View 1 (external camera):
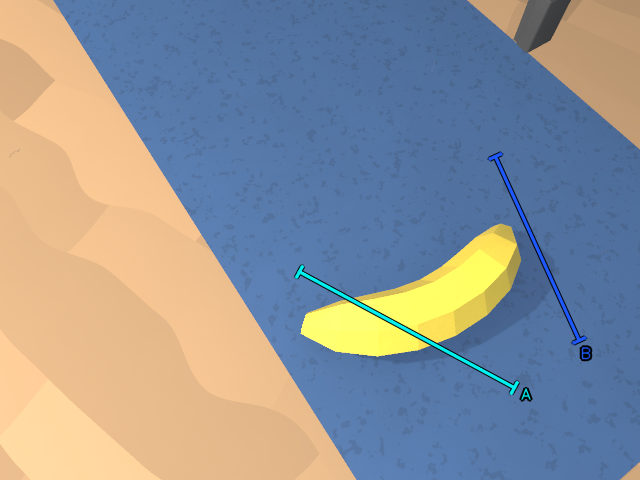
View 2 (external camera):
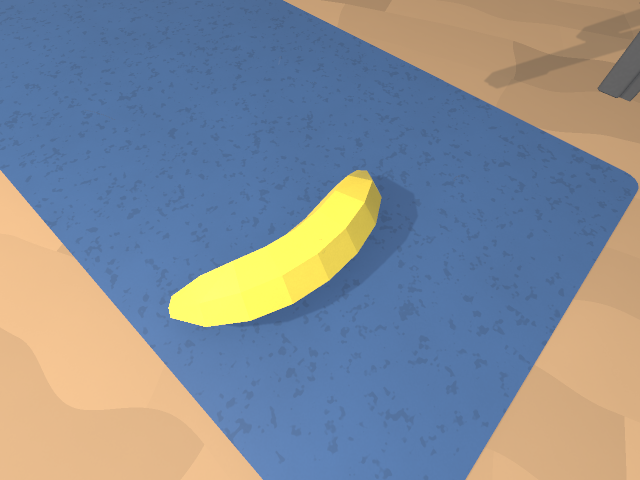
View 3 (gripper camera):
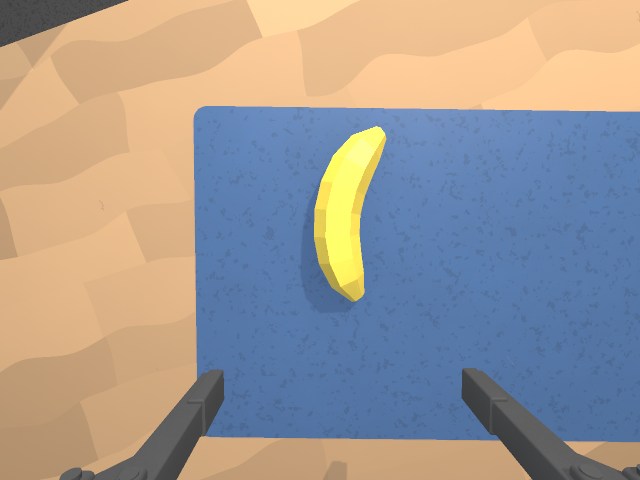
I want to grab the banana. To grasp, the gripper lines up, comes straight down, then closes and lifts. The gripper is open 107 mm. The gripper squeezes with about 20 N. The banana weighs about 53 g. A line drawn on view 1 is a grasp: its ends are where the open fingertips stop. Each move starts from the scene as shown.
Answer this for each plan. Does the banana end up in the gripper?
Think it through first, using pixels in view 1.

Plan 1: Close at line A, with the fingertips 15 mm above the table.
Open fingertips: [299, 271] and [514, 387]
Way in: clear.
The fingers overlap it by 12 mm from their tips.
They meet a corner or a slope.
That's too steep for friction to hold.
Answer: No

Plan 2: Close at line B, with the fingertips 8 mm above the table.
Open fingertips: [495, 156] and [579, 340]
Way in: clear.
Between the pads: nothing. They close 3 mm to the side of it.
Answer: No
